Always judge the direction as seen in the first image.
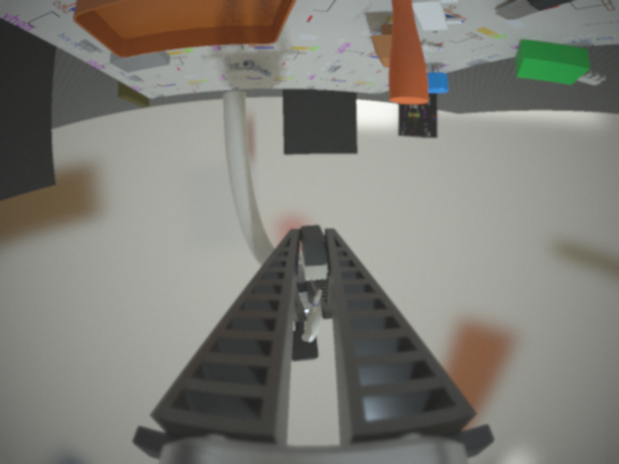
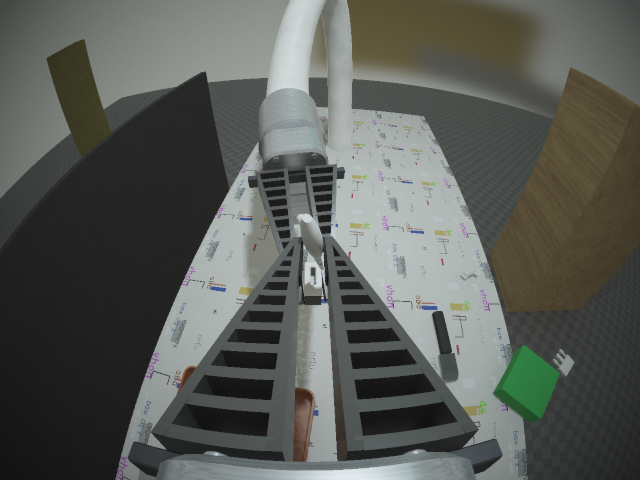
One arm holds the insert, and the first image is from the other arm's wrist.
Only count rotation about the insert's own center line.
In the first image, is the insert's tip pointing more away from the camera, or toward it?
toward

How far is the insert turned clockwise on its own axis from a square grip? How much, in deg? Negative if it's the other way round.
+24.1
